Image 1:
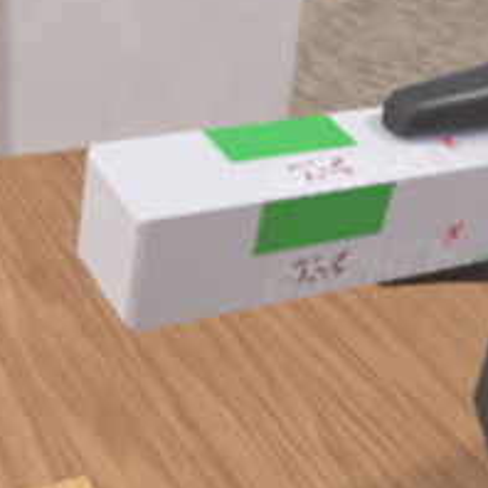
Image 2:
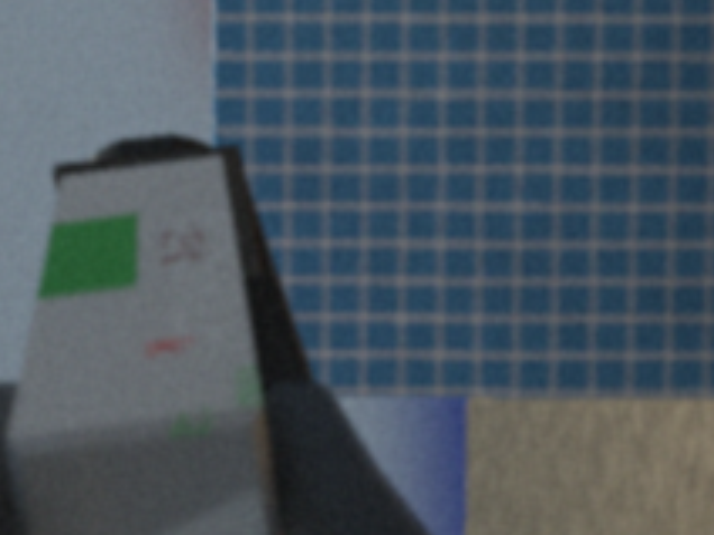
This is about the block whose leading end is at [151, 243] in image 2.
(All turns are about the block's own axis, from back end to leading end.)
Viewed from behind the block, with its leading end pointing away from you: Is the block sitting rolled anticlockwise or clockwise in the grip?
anticlockwise
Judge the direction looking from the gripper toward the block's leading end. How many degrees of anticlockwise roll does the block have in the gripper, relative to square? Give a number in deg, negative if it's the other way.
7.6
